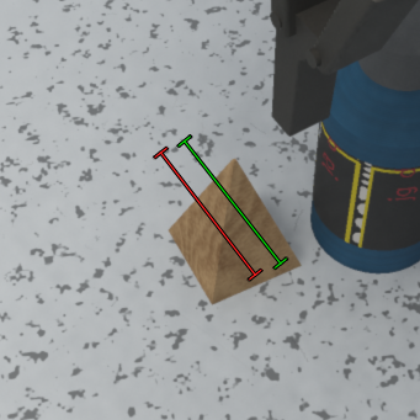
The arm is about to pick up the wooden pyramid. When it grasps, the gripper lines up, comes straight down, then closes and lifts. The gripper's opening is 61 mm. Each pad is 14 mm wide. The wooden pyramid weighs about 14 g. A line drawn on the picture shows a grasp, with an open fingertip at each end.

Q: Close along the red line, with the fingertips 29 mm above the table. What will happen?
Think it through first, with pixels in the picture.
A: Open fingertips: (160, 152) and (255, 274)
Way in: clear.
The fingers overlap it by 13 mm from their tips.
Width at the pads: 15 mm
Once gripped, the pads press on it about 20° from head-on.
Weight: about 14 g
Center of mass: (234, 226), 6 mm horizontally from the middle of where it's gripped
The pads can hold that.
Answer: It's held firmly, and lifts cleanly.
